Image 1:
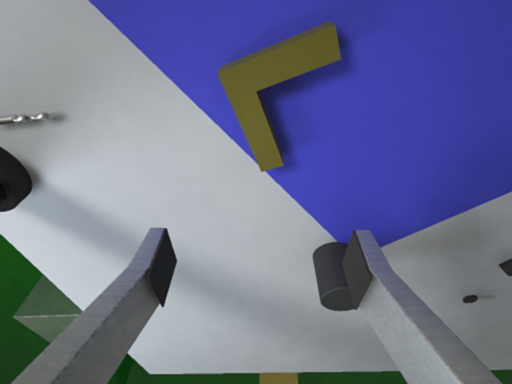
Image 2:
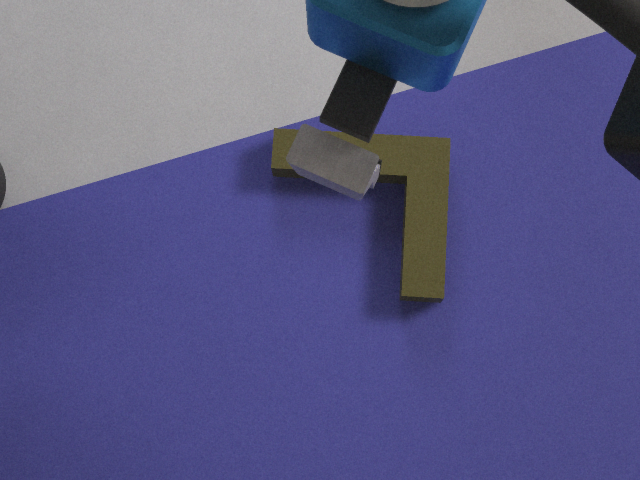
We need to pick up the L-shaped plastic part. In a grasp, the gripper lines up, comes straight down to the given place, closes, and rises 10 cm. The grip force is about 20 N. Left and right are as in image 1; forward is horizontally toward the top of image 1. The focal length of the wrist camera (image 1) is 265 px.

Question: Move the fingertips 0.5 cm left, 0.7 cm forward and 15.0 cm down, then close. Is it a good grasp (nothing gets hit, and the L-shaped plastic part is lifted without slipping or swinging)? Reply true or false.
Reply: true

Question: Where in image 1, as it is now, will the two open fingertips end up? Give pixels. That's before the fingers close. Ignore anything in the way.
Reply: (211, 97) and (298, 97)
